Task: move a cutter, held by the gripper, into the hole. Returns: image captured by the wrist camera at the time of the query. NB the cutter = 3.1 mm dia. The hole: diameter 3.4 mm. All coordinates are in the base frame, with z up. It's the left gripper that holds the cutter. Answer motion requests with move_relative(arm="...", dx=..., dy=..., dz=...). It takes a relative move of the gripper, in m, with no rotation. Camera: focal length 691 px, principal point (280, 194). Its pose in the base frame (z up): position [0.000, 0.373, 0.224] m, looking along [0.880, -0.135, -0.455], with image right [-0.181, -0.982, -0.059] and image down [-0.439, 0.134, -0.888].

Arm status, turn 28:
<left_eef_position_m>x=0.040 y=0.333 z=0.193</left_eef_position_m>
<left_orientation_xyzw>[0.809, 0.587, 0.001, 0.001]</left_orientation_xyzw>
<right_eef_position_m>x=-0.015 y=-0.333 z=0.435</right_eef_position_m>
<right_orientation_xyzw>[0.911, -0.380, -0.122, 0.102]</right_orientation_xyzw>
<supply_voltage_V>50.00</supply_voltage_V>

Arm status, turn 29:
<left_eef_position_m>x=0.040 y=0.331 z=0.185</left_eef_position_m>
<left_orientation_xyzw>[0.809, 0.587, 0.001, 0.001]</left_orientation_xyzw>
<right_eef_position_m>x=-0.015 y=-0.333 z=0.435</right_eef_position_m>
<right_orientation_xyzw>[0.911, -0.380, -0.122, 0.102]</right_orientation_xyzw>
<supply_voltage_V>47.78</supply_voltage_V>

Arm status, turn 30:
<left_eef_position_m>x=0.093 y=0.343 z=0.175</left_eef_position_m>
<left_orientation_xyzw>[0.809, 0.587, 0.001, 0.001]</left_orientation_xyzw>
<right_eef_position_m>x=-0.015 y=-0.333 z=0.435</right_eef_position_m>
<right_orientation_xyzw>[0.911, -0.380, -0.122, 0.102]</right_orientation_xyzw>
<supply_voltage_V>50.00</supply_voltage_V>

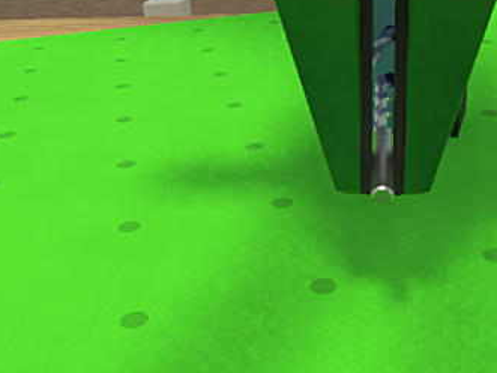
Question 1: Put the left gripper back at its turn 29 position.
move_relative(arm="left", dx=-0.053, dy=-0.012, dz=0.010)

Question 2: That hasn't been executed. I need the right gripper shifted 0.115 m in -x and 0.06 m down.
move_relative(arm="right", dx=-0.115, dy=0.000, dz=-0.060)
